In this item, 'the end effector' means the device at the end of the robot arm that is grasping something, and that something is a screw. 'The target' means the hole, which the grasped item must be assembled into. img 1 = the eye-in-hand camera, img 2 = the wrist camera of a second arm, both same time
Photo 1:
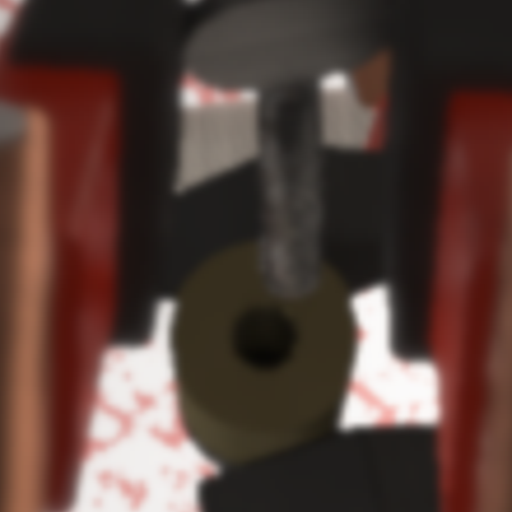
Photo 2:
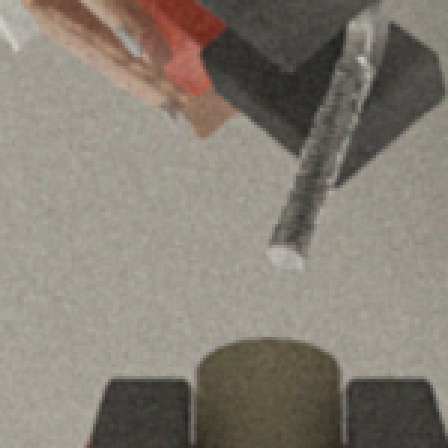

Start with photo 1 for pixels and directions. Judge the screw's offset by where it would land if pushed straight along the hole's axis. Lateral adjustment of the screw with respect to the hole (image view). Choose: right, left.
Left
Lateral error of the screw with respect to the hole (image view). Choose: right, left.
Right
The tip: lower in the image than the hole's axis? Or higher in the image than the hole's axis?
Higher
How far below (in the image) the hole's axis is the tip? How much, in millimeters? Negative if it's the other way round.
-2.0
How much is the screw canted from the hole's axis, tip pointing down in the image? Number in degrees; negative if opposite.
18
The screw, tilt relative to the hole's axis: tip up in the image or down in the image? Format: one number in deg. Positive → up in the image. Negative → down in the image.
-18
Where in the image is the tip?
(291, 273)
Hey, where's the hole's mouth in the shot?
(264, 336)
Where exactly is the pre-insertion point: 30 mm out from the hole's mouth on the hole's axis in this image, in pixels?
(268, 240)
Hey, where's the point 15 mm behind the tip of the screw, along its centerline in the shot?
(290, 148)
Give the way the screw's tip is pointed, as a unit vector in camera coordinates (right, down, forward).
[-0.01, 0.58, 0.81]
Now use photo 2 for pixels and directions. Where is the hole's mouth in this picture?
(268, 376)
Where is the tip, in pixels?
(285, 257)
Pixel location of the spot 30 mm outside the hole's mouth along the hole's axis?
(268, 121)
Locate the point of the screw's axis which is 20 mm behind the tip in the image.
(345, 95)
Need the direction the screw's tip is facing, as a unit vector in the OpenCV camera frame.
[-0.31, 0.85, -0.42]
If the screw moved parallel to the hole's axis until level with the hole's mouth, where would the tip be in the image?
(285, 365)
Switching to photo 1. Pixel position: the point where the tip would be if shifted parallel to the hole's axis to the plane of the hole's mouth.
(288, 309)
